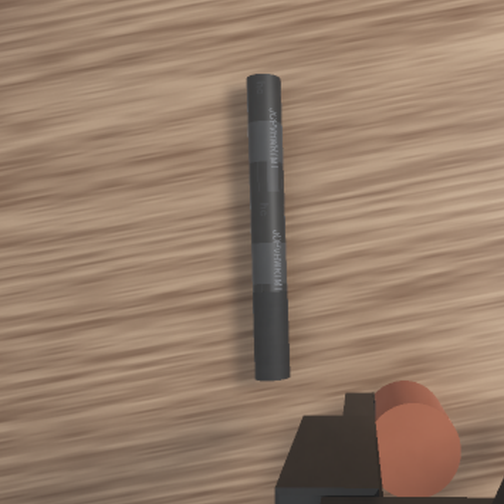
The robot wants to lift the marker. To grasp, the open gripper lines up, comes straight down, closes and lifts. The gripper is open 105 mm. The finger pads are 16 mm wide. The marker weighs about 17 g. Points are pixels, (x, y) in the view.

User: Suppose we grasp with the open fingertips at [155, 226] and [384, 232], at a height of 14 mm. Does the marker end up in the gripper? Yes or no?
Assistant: No
